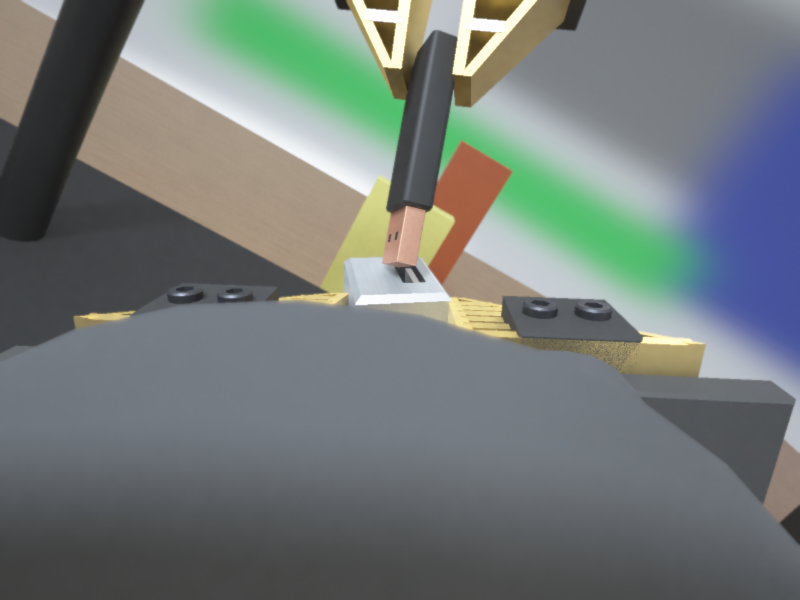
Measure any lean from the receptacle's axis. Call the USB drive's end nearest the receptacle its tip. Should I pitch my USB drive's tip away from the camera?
Yes.

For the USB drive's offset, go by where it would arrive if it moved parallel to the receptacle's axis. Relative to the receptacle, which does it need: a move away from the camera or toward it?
away

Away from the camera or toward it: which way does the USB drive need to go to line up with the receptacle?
away

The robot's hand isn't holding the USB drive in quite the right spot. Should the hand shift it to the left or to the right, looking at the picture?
It should shift it to the right.

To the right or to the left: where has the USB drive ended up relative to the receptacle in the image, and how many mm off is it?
To the left, 2 mm

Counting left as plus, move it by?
-2 mm

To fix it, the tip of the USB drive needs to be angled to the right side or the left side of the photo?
It needs to be angled to the right side.

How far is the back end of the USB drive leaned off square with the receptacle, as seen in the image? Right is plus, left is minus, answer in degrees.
8°
